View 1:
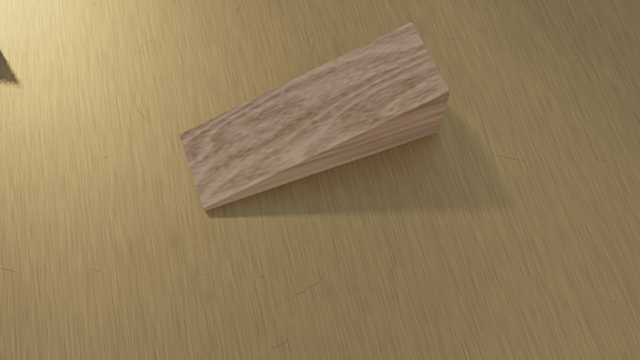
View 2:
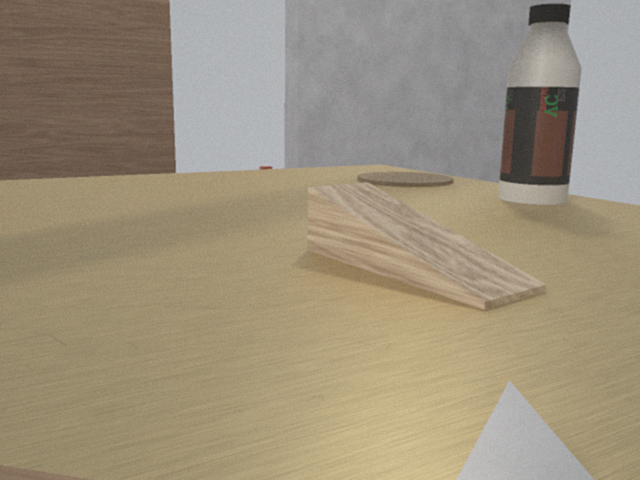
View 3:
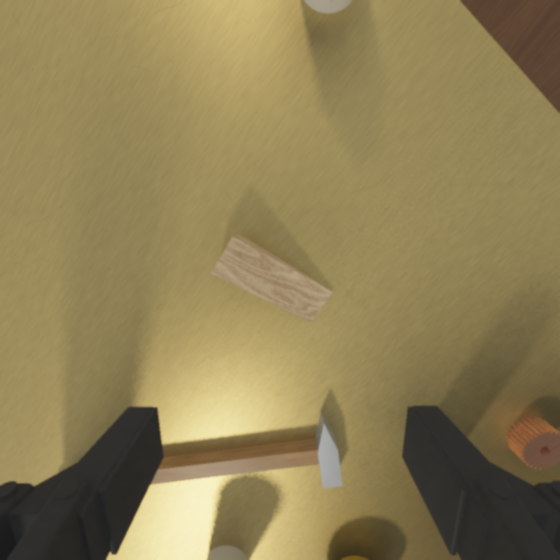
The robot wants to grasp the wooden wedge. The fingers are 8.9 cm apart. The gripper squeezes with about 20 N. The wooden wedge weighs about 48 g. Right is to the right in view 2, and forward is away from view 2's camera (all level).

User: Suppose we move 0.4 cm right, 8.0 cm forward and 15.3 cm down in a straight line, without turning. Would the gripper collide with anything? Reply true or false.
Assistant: false
